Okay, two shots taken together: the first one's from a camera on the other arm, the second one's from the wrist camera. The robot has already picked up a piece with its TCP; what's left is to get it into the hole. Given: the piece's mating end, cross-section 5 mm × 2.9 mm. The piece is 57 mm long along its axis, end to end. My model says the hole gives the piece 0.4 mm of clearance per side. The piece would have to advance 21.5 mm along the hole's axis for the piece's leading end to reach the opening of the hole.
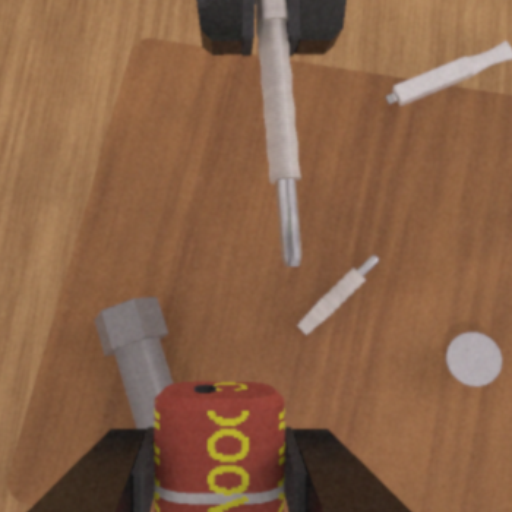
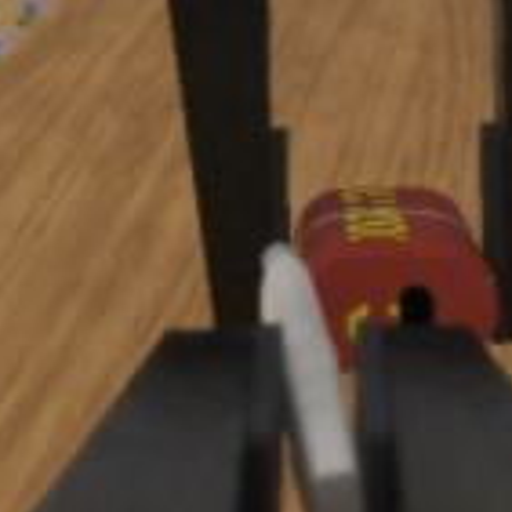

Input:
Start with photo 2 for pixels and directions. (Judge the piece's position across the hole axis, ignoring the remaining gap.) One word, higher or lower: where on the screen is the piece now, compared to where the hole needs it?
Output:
higher
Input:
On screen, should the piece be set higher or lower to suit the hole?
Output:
lower
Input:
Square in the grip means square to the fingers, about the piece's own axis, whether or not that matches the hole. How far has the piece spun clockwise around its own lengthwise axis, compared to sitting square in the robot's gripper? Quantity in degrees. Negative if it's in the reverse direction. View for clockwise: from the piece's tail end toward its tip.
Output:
-5
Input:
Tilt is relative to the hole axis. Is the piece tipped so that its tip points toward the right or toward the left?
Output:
Its tip points toward the left.
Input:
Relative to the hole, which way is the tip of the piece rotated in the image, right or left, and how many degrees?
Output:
Left, 5 degrees
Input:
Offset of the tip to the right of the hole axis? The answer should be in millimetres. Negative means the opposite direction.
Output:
-13.8
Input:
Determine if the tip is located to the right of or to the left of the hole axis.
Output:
Left
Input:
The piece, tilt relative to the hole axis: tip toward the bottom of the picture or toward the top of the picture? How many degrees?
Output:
3° up
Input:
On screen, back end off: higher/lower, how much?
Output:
Lower, 3°
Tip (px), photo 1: (292, 266)
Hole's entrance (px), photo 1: (205, 388)
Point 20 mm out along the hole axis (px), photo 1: (205, 270)
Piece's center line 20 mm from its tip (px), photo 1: (281, 137)
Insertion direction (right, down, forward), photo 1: [0.00, 1.00, 0.01]
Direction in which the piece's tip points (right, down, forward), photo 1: [0.08, 1.00, -0.04]
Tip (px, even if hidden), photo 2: (279, 266)
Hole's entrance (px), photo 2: (416, 313)
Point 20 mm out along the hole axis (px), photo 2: (429, 366)
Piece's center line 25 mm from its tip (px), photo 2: (299, 354)
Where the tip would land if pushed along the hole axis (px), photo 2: (283, 221)
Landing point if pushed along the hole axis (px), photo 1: (292, 405)
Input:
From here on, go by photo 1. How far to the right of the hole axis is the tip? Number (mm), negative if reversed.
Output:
14.0
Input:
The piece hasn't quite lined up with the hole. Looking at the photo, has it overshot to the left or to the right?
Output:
It has overshot to the right.
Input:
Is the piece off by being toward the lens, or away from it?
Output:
Toward the lens, 9.2 mm.
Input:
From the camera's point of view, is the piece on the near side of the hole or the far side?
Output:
The near side.
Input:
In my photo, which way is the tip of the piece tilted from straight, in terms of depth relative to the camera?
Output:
Toward the camera
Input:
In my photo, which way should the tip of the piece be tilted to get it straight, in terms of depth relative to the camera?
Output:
Away from the camera
